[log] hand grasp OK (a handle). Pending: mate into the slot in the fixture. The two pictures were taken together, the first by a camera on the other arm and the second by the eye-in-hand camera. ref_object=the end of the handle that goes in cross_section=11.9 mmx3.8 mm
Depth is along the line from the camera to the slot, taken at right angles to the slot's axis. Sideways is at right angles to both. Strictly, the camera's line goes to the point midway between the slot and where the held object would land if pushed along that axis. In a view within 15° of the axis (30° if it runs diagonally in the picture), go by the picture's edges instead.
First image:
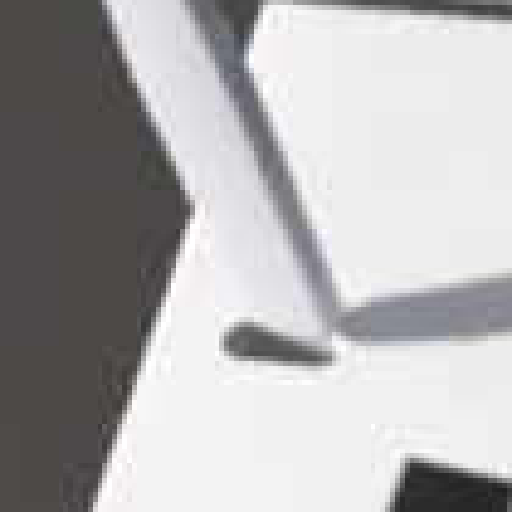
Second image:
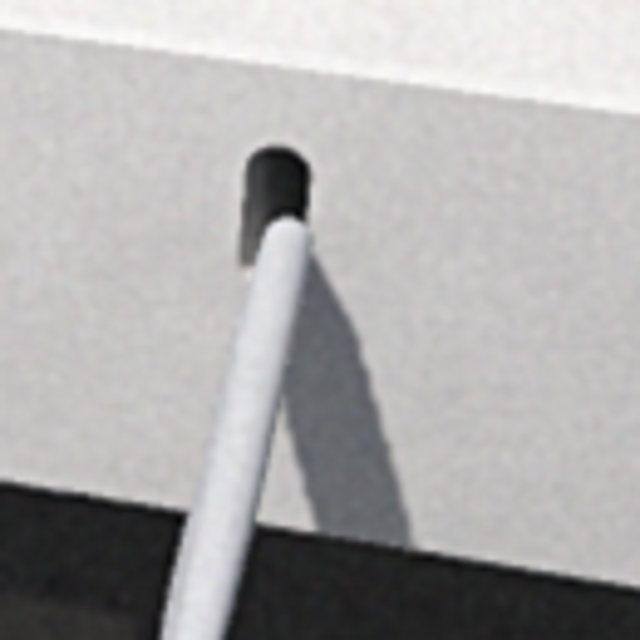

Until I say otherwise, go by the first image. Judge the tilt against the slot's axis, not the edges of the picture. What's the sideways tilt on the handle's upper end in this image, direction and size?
Left, 2°
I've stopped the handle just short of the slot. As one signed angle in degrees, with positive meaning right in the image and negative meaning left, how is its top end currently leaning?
-2°
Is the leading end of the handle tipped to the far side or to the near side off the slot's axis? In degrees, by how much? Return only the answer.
near side, 4°
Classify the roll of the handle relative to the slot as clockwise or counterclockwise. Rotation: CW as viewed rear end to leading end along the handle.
clockwise
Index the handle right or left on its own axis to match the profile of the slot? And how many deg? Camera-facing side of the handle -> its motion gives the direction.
right, 11°
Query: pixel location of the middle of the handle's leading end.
[302, 328]
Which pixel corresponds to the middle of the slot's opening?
[281, 343]
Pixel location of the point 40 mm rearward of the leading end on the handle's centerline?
[188, 63]
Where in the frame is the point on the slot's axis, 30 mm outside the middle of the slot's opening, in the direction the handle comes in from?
[213, 170]
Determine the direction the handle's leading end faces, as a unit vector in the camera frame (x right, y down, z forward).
[0.07, 0.56, 0.82]
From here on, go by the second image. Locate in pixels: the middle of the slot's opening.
[274, 217]
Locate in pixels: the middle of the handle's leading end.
[280, 258]
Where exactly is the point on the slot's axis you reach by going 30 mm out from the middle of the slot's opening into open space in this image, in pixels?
[204, 448]
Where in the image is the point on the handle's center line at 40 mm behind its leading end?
[211, 560]
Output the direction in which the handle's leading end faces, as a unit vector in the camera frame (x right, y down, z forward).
[0.21, -0.57, 0.80]
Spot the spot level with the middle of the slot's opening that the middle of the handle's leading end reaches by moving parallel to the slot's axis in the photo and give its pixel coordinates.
[284, 245]
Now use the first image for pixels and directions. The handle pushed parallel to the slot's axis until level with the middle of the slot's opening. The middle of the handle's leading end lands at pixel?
[306, 338]
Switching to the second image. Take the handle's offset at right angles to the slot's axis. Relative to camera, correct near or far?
Near
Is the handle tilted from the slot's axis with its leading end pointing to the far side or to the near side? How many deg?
far side, 4°
